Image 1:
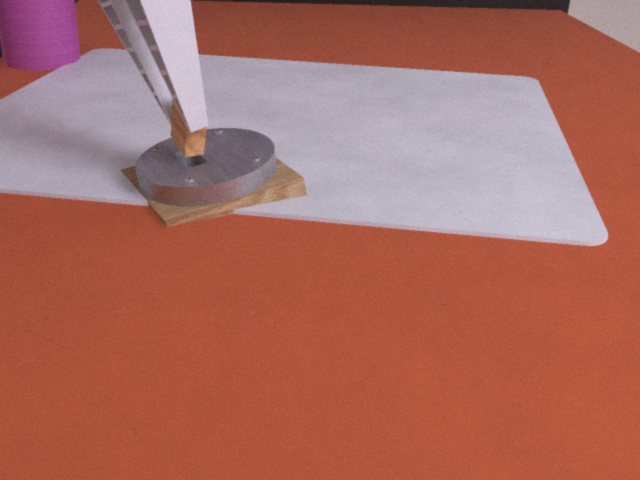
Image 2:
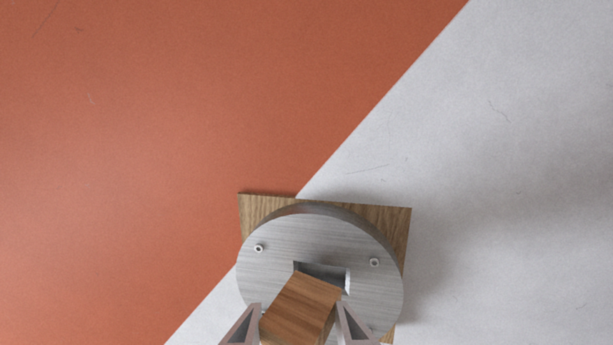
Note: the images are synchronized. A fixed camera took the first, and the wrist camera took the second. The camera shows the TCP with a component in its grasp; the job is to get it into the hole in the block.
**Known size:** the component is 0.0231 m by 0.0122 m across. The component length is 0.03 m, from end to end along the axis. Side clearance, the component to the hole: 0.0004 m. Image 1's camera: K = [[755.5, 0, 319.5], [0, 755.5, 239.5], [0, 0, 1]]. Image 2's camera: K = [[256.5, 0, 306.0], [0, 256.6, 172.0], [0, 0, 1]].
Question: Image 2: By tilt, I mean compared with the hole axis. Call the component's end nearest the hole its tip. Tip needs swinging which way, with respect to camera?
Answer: Away from the camera.
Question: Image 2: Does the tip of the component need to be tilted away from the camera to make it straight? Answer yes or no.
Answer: yes
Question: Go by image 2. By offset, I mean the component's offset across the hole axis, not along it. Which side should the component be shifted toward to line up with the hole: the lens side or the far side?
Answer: the far side
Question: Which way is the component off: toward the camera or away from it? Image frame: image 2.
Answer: Toward the camera, 1.7 mm.
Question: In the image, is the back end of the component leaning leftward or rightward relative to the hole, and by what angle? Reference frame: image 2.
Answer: Leftward, 16°
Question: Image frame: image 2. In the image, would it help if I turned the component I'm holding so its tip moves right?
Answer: No
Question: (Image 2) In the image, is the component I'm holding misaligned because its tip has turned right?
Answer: Yes
